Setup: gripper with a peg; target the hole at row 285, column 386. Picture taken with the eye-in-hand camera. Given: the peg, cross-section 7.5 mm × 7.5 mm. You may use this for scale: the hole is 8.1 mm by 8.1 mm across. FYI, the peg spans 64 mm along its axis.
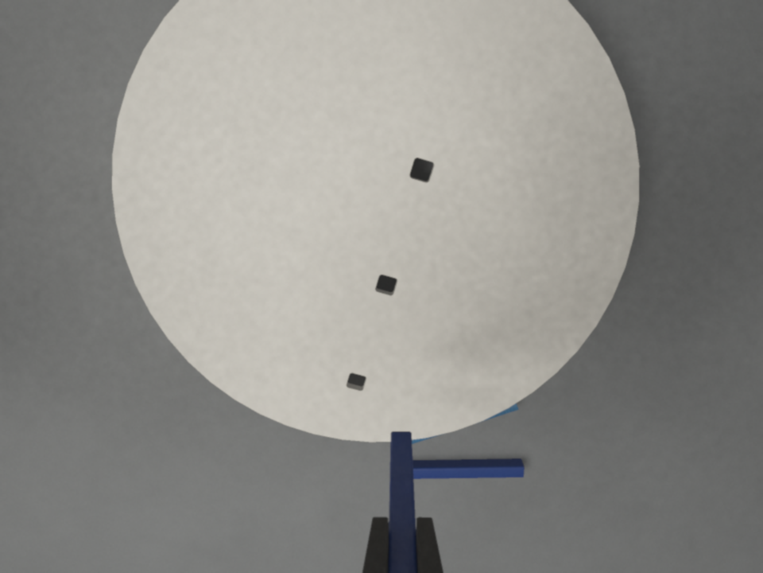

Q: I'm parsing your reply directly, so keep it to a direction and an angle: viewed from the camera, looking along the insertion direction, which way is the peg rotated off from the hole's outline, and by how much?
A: counterclockwise 17°
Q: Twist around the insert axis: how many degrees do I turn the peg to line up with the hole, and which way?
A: 17°, clockwise
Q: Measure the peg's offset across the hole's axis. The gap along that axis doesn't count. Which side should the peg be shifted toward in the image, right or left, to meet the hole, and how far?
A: Left, 6.8 mm
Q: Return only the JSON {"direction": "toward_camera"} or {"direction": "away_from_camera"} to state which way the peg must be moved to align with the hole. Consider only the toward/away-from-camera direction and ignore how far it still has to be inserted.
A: {"direction": "toward_camera"}
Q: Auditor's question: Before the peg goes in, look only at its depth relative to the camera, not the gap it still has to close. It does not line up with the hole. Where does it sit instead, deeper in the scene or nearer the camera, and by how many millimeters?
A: Deeper in the scene, 42.5 mm
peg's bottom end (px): (401, 439)
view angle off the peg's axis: 38°
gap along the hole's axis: 44.3 mm
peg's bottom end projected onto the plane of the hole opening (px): (400, 374)
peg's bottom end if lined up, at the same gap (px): (383, 332)
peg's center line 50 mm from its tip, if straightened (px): (402, 563)
